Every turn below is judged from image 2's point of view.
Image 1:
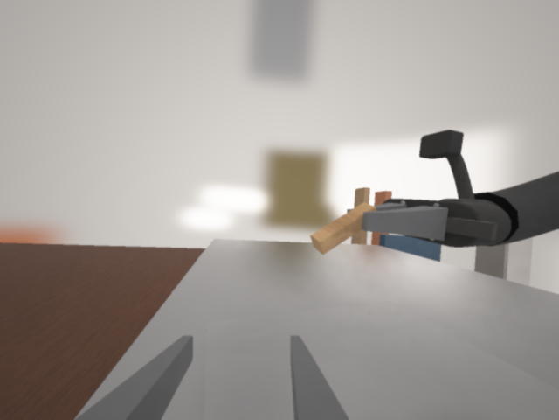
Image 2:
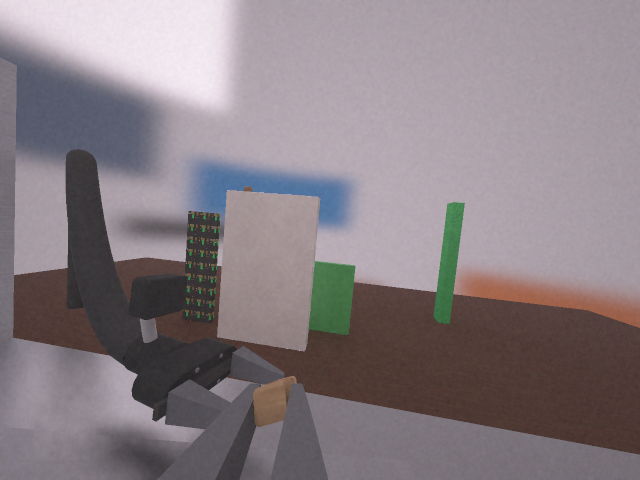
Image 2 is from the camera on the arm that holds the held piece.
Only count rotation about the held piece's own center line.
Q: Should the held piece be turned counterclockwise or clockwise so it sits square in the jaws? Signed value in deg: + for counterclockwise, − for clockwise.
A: -12.3
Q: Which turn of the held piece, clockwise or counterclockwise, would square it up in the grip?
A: Clockwise
